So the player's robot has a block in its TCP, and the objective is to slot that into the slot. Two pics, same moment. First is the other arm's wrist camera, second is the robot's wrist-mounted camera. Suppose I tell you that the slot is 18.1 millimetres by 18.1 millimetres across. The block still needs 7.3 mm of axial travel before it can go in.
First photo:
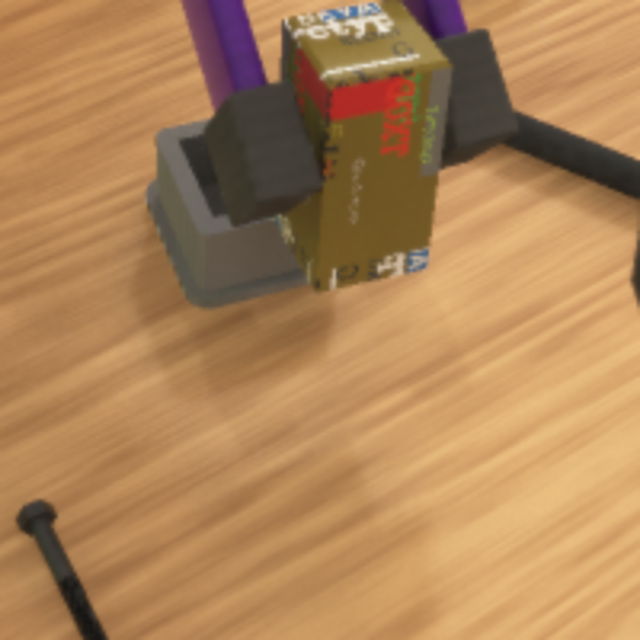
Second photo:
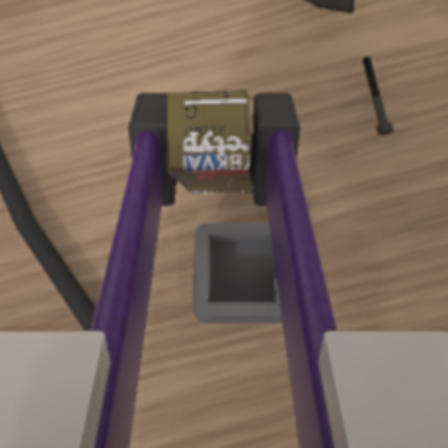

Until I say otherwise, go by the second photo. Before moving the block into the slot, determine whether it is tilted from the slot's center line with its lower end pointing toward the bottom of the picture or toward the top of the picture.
up

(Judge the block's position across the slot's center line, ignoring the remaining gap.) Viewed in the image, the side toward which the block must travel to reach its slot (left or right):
Right

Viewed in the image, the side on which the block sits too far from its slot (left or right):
Left

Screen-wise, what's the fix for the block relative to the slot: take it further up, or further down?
Take it further down on the screen.

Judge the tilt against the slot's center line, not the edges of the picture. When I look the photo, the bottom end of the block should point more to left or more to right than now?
left

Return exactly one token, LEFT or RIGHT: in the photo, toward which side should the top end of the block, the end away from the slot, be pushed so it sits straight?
RIGHT
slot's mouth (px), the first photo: (250, 165)
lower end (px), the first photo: (349, 247)
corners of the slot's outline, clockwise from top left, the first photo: (177, 139), (284, 115), (325, 191), (213, 217)
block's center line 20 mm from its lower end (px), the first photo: (358, 133)
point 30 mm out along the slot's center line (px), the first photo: (253, 13)
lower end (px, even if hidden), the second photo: (221, 163)
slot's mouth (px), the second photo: (241, 267)
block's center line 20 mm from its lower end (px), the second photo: (214, 146)
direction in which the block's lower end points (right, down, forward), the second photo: [0.09, 0.21, 0.97]
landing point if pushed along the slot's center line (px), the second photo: (222, 170)
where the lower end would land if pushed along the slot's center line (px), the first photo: (345, 281)
